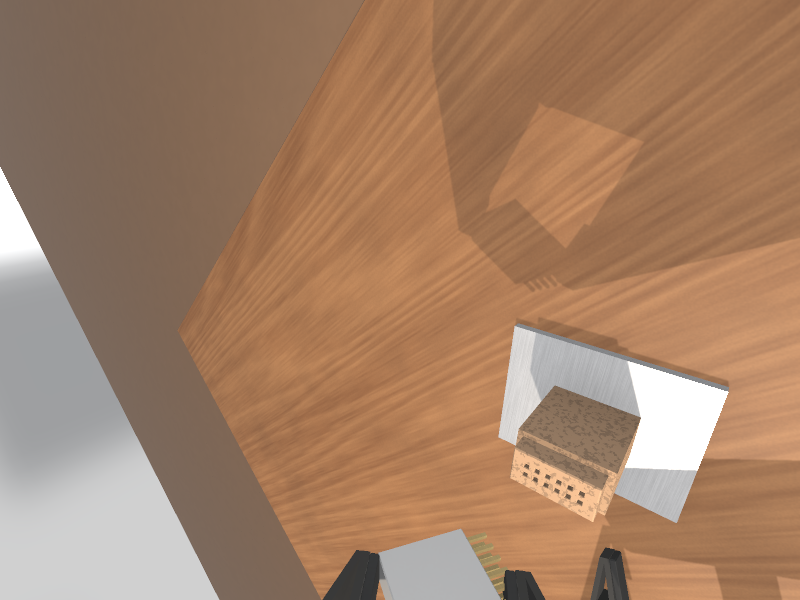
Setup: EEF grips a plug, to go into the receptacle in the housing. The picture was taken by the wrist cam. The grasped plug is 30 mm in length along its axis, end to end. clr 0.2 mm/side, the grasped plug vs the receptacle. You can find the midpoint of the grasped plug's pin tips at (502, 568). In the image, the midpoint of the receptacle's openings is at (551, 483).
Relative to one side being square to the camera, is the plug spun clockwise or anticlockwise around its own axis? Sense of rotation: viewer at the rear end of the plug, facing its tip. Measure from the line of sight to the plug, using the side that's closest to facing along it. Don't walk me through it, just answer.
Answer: anticlockwise

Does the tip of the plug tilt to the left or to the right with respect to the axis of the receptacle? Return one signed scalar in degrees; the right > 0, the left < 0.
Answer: 31
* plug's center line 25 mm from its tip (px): (411, 599)
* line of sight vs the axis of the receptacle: 44°
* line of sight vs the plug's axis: 66°
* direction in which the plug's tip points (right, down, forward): [0.95, -0.10, 0.31]
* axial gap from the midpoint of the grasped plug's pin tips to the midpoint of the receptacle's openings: 35.0 mm
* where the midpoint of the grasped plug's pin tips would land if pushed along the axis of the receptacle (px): (552, 486)
